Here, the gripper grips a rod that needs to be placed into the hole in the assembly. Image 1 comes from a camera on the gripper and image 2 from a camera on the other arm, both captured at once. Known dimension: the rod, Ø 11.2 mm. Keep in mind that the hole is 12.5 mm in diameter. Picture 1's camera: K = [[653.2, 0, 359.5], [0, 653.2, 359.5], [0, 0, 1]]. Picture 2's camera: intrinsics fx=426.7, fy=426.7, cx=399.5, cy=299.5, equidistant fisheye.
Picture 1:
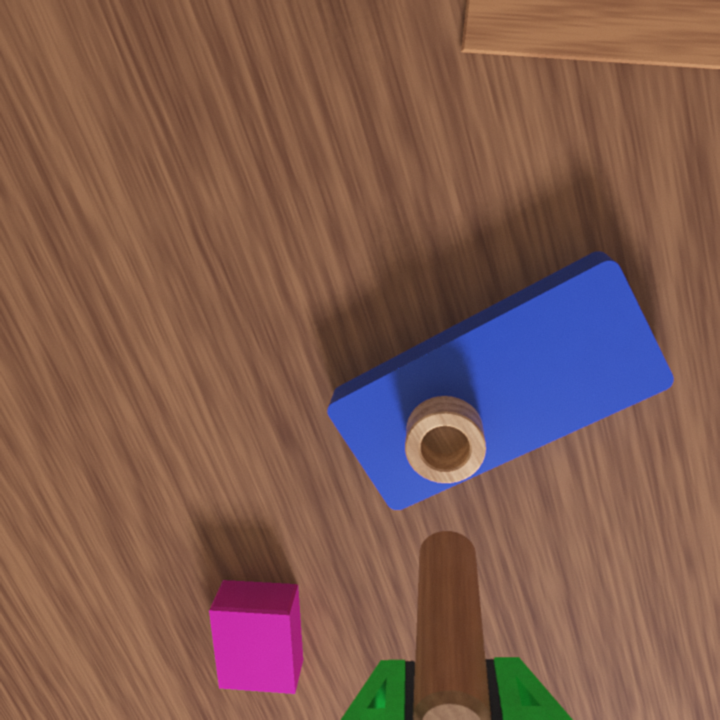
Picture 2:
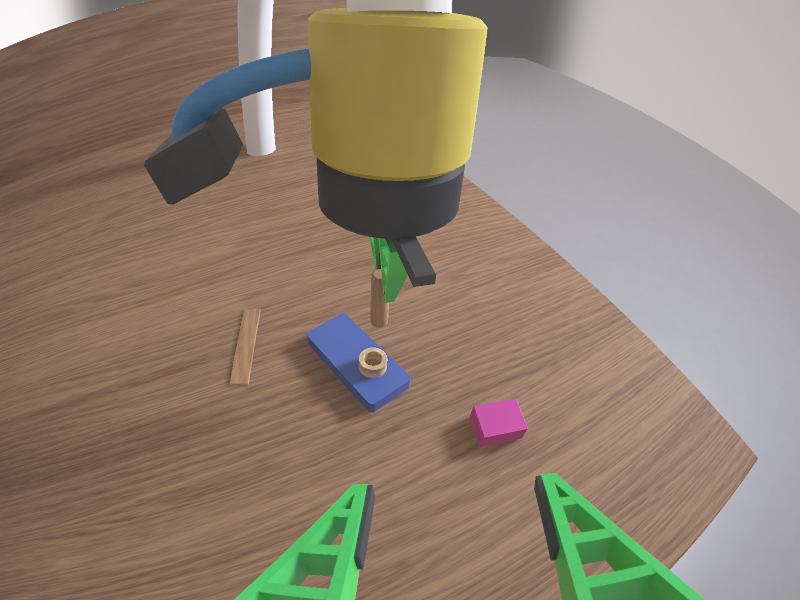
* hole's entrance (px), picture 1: [445, 448]
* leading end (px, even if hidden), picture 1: [447, 550]
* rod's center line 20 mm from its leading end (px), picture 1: [449, 622]
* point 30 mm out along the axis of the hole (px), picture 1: [446, 517]
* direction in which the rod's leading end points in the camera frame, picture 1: [0.11, -0.35, 0.93]
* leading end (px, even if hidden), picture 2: [379, 322]
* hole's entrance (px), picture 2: [372, 358]
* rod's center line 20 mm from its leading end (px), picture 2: [380, 299]
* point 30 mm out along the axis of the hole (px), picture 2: [373, 329]
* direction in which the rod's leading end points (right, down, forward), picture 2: [-0.06, 0.72, 0.69]
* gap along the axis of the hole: 36.5 mm
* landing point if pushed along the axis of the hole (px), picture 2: [377, 357]
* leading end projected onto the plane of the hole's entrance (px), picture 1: [445, 461]
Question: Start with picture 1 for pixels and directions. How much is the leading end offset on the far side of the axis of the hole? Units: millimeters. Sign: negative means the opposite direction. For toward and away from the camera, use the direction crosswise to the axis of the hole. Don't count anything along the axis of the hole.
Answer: 3.5
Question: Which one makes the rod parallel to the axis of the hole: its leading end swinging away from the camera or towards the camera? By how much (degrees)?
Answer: 0 deg
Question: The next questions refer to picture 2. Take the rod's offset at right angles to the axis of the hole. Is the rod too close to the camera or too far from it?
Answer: Too far
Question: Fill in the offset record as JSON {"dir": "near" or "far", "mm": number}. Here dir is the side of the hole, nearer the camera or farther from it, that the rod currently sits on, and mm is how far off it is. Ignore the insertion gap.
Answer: {"dir": "far", "mm": 0.7}
